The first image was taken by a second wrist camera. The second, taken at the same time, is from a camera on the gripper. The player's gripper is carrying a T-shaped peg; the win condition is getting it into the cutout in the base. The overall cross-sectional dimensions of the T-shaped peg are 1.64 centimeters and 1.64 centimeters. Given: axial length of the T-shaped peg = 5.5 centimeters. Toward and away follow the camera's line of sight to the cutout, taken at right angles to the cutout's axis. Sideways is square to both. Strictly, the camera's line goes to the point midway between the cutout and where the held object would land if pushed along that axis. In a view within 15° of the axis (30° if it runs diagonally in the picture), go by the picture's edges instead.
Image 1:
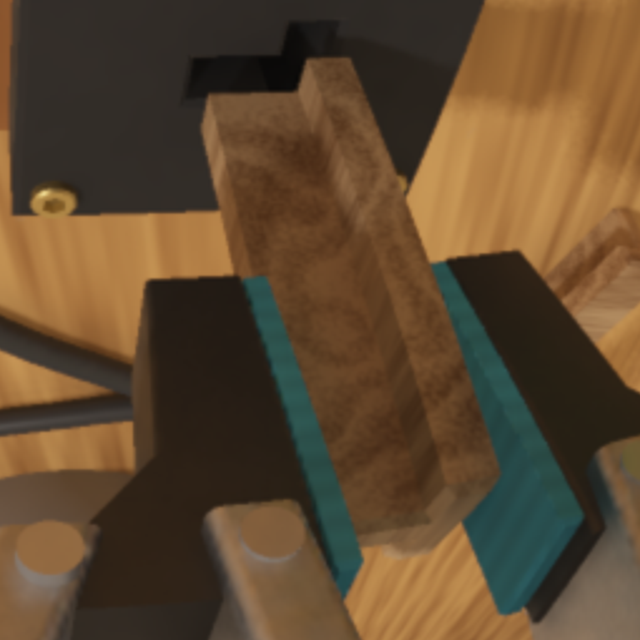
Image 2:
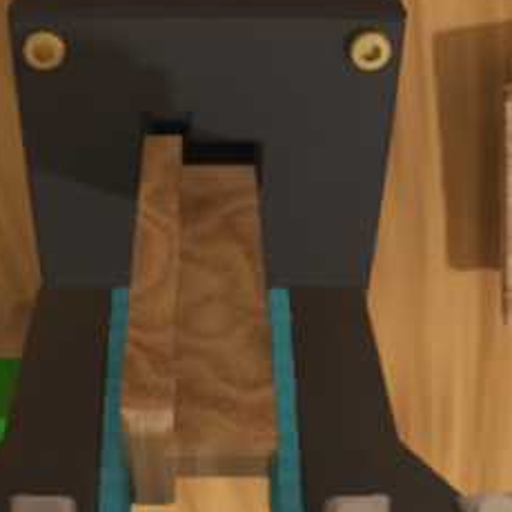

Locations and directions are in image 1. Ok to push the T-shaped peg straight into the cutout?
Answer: Yes. It's lined up and straight, so guide it straight in.

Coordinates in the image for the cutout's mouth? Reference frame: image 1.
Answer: (260, 81)

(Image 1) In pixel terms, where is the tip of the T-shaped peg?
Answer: (268, 104)

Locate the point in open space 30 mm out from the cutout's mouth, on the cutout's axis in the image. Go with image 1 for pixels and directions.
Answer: (317, 276)

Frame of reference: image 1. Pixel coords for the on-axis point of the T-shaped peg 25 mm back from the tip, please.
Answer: (317, 269)

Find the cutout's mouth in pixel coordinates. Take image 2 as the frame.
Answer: (201, 163)

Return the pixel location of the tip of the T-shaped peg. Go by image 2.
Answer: (200, 177)

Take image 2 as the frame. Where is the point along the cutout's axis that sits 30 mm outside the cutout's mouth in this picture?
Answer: (202, 287)

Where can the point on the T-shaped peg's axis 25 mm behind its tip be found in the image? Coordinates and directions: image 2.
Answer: (200, 283)

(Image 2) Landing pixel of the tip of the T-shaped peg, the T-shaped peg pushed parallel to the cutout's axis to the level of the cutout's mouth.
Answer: (200, 163)

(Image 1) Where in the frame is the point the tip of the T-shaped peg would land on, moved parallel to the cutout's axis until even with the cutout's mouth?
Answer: (261, 81)
